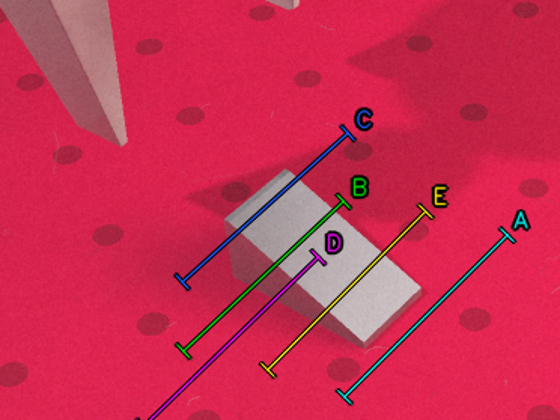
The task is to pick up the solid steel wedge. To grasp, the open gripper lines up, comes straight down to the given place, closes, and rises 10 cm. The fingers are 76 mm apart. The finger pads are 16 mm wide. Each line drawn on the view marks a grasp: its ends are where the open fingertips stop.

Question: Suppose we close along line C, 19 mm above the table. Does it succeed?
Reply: Yes.
